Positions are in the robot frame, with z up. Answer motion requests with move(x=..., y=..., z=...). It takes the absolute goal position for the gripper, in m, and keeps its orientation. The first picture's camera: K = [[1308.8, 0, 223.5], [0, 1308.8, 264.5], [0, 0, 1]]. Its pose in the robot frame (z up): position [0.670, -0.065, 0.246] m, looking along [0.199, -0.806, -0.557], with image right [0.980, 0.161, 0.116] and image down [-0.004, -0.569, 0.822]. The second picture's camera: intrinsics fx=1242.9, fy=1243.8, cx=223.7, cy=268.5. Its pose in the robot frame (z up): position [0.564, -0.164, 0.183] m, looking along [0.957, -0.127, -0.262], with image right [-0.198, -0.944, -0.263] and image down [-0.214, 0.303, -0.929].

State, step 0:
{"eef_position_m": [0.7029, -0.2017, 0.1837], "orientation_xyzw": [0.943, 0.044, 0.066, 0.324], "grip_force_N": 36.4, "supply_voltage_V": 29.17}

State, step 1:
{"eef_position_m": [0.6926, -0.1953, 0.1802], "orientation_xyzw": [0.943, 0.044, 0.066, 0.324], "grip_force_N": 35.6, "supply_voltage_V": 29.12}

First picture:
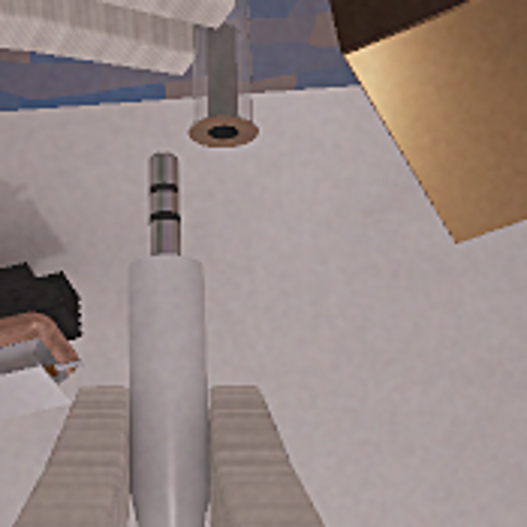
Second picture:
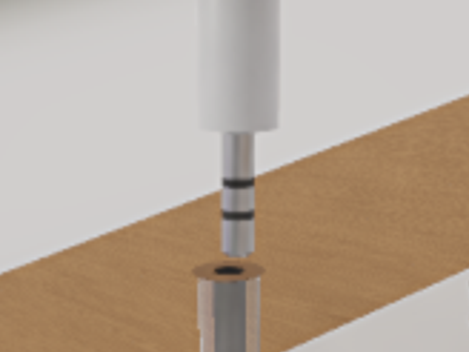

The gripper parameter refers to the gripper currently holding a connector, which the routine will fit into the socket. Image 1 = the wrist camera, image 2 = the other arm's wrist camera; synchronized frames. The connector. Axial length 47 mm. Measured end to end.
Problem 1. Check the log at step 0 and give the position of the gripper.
[0.7029, -0.2017, 0.1837]
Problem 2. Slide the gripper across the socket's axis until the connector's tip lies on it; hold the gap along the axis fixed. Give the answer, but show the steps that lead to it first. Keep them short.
Now at [0.6926, -0.1953, 0.1802]
Move by [0.0074, -0.0005, 0.0003]
x: 0.6926 + 0.0074 = 0.7000
y: -0.1953 - 0.0005 = -0.1958
z: 0.1802 + 0.0003 = 0.1805
Final answer: move(x=0.7000, y=-0.1958, z=0.1805)
